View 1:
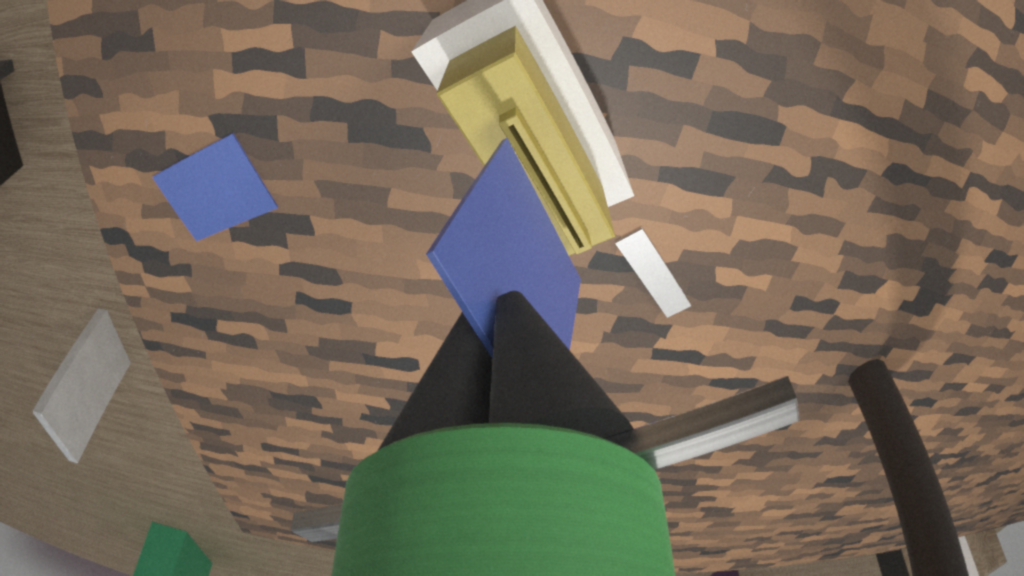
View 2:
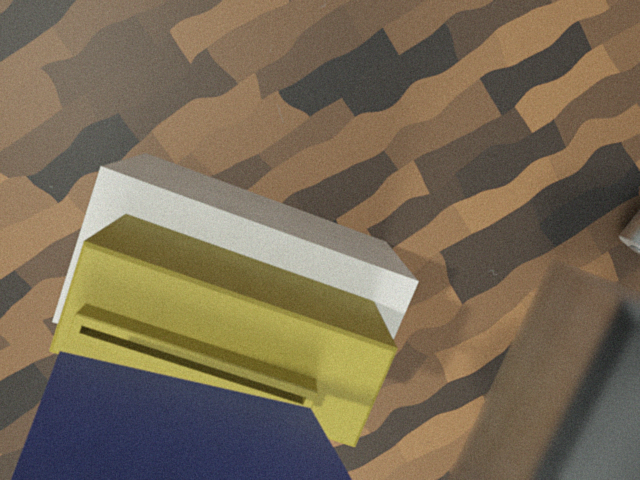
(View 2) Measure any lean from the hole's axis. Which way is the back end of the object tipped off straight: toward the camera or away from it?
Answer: The back end is tipped toward the camera.
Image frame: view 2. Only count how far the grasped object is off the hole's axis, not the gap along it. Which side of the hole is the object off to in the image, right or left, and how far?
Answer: Right, 0.8 mm
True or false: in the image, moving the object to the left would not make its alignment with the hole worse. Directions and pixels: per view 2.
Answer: True
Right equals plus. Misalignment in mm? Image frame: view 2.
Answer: 0.8 mm
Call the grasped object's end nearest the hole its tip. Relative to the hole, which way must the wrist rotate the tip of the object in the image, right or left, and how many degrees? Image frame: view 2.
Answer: Right, 11 degrees
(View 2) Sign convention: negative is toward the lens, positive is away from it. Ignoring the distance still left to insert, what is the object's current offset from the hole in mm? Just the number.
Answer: -2.5
